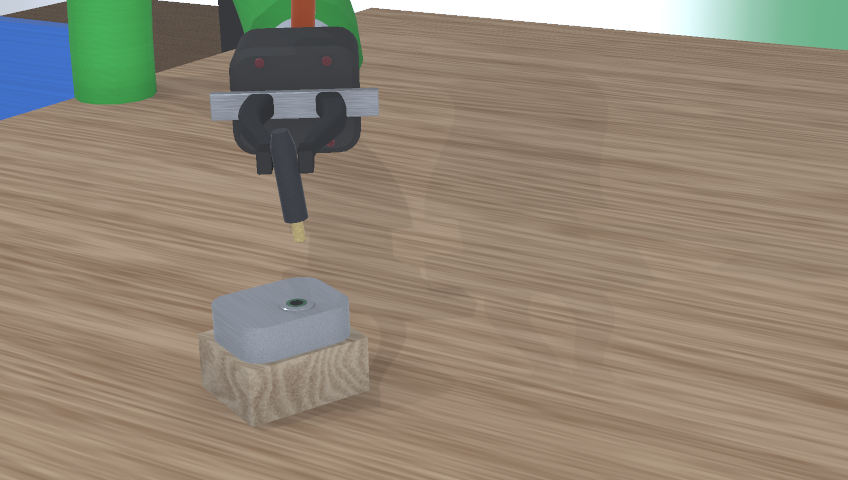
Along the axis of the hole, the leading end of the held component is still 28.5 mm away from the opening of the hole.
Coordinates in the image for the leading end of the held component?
(300, 241)
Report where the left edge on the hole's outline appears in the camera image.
(289, 303)
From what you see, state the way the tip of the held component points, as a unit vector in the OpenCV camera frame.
[0.13, 0.92, 0.37]
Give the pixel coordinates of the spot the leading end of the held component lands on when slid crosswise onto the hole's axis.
(293, 244)
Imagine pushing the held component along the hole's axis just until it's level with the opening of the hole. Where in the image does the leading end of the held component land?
(303, 299)
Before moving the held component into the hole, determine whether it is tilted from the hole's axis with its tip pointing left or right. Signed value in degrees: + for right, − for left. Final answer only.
7
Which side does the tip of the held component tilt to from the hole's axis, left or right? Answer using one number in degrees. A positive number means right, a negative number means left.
7
